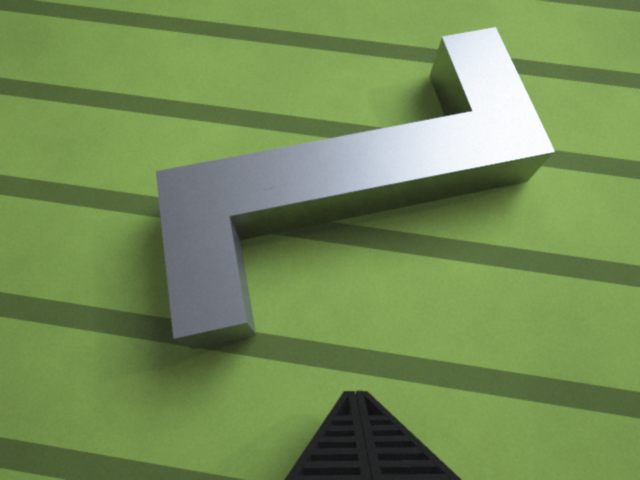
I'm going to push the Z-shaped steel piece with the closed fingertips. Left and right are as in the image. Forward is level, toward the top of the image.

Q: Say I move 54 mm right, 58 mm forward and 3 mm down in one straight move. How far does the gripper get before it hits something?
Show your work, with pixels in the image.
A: Path of the gripper's tip: (355, 401) to (518, 209)
Height above the table: 10 mm to 7 mm
Nothing is in the way.
Answer: All the way
